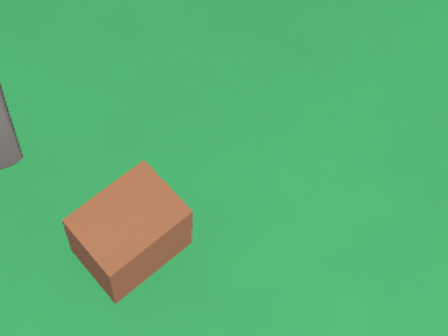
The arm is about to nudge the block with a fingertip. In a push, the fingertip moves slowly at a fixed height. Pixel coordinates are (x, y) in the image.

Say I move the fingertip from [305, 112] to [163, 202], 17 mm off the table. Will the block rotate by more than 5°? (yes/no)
no
